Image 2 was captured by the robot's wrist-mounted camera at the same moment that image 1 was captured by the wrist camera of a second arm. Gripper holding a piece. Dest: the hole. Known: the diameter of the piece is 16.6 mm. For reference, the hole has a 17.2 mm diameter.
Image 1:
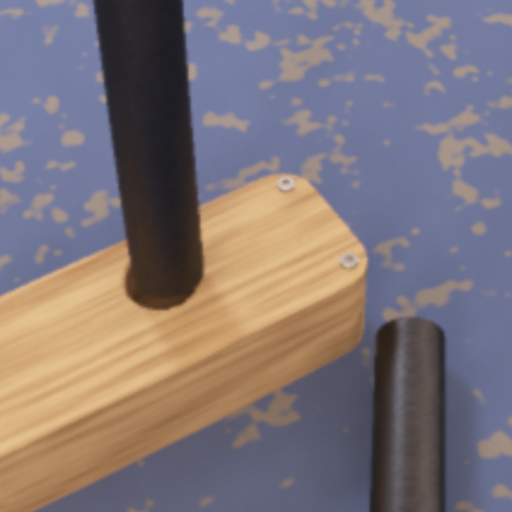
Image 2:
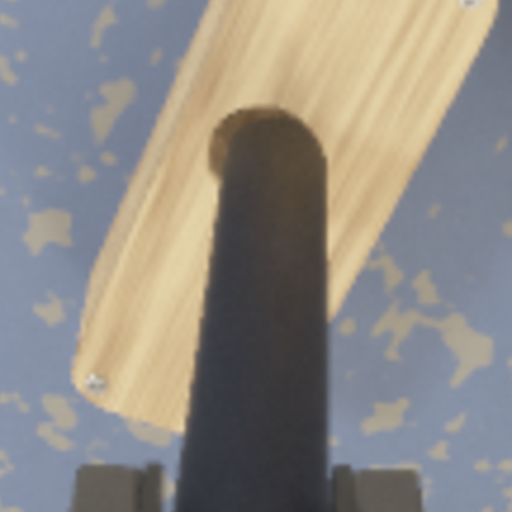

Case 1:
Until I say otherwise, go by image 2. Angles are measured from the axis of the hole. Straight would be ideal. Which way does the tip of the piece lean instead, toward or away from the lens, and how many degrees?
Away from the lens, 4°

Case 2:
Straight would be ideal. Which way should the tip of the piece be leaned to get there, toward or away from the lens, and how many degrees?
Toward the lens, 4°

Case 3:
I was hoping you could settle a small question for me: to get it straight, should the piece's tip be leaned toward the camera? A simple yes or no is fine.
Yes

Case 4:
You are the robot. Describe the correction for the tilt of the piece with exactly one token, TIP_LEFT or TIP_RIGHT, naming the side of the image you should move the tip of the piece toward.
TIP_LEFT

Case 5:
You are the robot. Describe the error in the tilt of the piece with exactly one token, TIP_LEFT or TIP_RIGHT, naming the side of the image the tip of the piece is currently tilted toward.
TIP_RIGHT

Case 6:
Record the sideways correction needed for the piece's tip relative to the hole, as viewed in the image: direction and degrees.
Left, 2°

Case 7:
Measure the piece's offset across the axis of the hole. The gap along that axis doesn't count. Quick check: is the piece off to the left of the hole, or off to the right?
It's off to the right.

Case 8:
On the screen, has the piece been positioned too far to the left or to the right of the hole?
It has been positioned too far to the right.

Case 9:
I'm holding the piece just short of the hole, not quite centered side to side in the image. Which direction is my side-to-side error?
Rightward.
